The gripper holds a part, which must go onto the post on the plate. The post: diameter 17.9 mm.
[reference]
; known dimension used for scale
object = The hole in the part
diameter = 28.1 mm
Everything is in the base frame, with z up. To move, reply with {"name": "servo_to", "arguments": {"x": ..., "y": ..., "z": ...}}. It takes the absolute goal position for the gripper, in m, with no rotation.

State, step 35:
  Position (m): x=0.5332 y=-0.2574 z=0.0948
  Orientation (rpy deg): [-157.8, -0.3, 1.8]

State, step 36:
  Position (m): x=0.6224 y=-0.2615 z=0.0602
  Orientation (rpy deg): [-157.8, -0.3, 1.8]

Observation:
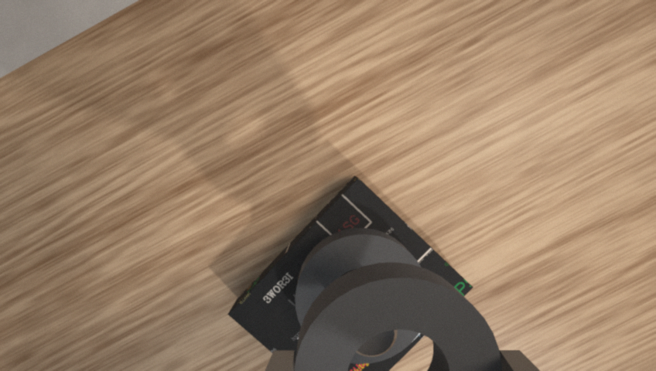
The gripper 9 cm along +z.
{"name": "servo_to", "arguments": {"x": 0.6224, "y": -0.2615, "z": 0.1502}}

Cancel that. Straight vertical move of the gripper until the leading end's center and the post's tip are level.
{"name": "servo_to", "arguments": {"x": 0.6224, "y": -0.2615, "z": 0.0513}}

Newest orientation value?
[-157.8, -0.3, 1.8]

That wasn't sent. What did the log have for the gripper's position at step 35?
x=0.5332 y=-0.2574 z=0.0948
